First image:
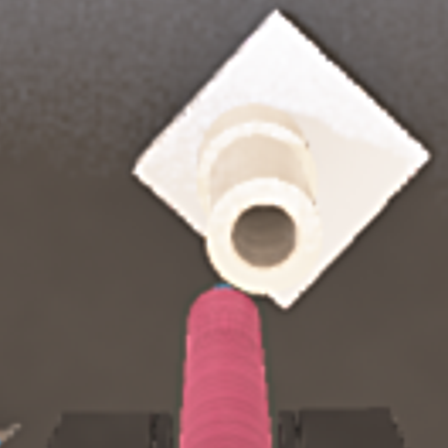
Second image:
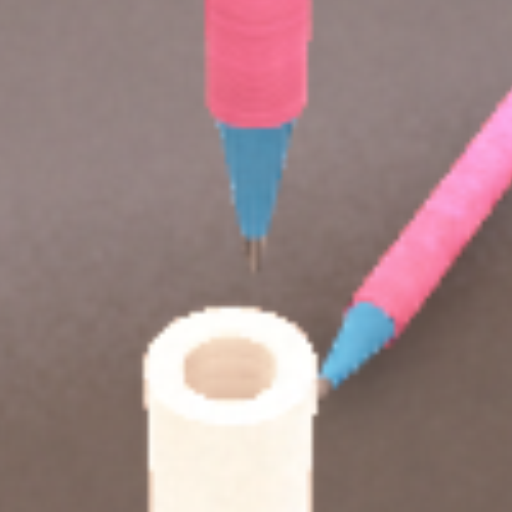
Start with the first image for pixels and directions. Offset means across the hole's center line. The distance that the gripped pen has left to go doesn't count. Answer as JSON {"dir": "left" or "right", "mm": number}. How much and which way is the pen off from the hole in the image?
{"dir": "left", "mm": 5.8}

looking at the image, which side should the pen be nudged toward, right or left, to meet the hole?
right

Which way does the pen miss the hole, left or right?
left

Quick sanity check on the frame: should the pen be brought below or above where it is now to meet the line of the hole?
Above

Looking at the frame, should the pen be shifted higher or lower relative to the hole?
Higher

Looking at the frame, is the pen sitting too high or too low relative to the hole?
Too low
